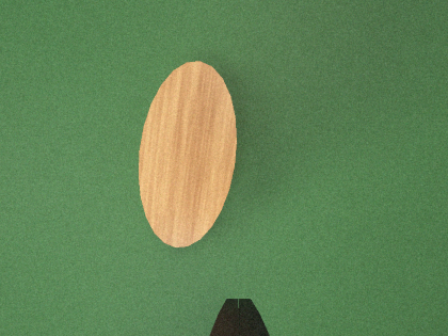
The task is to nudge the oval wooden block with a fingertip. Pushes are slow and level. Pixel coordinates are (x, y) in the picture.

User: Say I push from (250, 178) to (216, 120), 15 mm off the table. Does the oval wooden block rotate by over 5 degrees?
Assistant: Yes.
